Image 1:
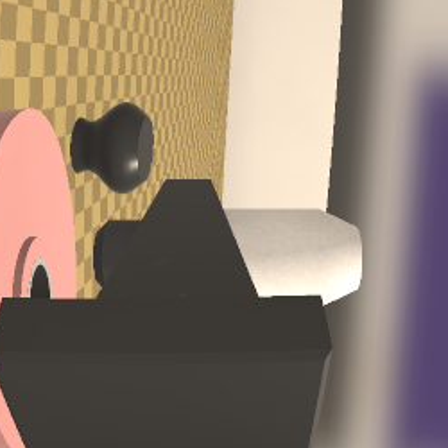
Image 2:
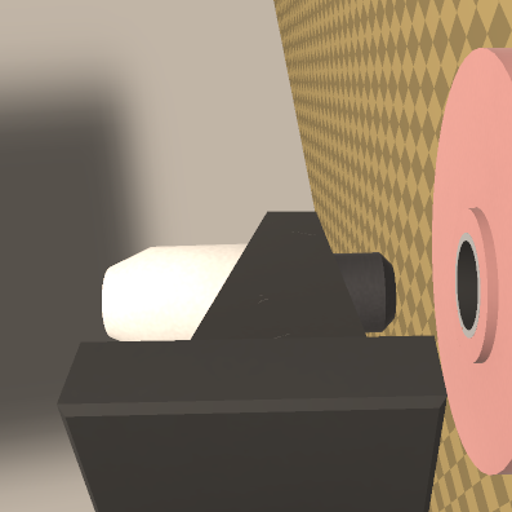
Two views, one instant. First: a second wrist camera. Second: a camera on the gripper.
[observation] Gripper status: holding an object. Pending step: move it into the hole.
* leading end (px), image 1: [98, 256]
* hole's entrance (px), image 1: [40, 302]
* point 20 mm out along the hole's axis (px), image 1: [145, 303]
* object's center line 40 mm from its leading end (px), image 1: [314, 258]
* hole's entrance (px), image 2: [466, 285]
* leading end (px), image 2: [392, 291]
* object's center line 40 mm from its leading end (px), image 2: [158, 300]
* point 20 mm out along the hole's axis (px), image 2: [343, 287]
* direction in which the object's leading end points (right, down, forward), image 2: [1.00, -0.03, 0.07]
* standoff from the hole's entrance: 0.011 m
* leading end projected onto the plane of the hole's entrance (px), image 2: [455, 290]
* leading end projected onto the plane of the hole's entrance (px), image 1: [41, 256]
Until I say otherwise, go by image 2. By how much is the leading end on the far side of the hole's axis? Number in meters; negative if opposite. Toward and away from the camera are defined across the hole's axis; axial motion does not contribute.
0.009
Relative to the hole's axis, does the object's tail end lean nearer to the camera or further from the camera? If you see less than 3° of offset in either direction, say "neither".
neither
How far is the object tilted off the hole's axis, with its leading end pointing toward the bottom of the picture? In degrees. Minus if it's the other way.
-1
